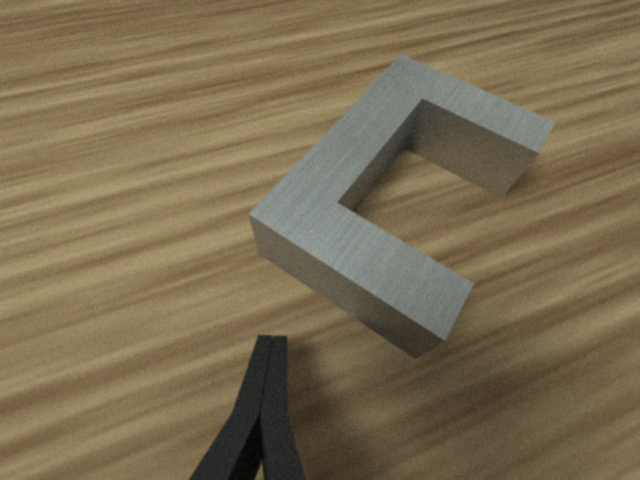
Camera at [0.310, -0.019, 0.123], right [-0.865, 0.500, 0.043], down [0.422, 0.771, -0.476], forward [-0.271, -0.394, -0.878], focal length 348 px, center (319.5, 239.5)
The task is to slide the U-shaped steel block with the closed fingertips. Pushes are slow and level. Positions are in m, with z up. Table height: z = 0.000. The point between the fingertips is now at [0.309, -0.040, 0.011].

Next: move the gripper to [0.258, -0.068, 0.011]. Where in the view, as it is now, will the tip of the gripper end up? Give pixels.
[360, 222]

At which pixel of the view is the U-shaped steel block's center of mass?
[390, 178]

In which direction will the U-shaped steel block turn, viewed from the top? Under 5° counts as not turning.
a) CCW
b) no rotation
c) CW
b
